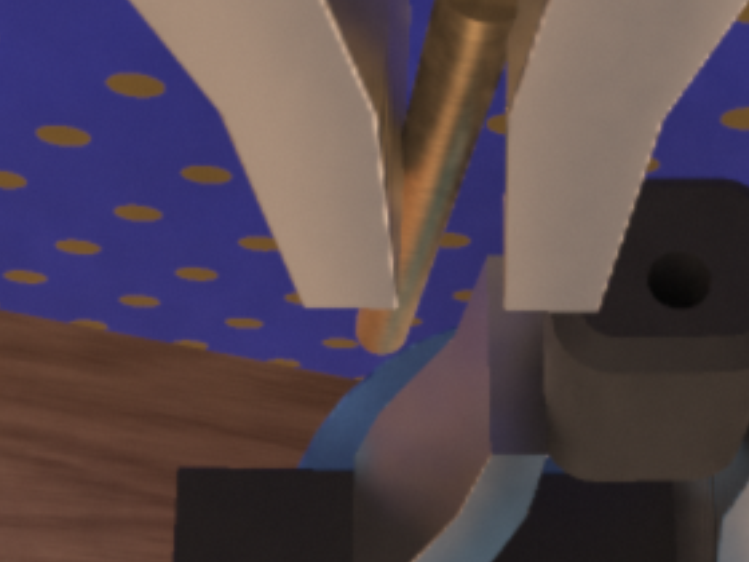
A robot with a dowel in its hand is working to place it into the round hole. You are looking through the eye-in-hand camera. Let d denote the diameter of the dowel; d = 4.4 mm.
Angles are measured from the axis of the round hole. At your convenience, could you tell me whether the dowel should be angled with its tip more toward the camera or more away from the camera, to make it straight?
Toward
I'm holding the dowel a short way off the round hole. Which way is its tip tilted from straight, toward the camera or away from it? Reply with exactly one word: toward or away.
away
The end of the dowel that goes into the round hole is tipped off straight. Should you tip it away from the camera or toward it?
toward
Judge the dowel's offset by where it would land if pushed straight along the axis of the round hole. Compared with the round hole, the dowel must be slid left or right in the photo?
Right
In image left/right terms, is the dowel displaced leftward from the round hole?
Yes
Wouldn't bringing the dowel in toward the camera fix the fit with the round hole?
No
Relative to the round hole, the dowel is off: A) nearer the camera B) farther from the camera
A
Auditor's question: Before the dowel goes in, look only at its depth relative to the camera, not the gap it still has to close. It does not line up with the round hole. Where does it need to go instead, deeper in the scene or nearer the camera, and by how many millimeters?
Deeper in the scene, 7.5 mm
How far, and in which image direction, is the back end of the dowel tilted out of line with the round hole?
9° to the right
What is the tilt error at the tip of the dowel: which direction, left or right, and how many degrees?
Left, 9°
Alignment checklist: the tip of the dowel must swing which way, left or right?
right
